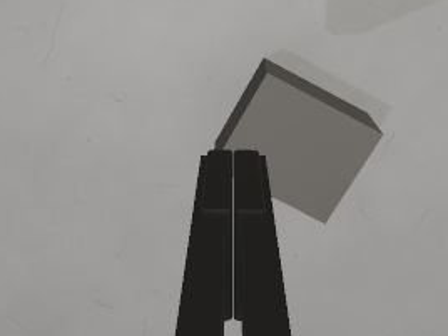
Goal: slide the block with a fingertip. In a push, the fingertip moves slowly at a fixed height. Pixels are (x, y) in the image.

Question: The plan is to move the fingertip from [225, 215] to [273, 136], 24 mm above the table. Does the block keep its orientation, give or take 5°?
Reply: No.
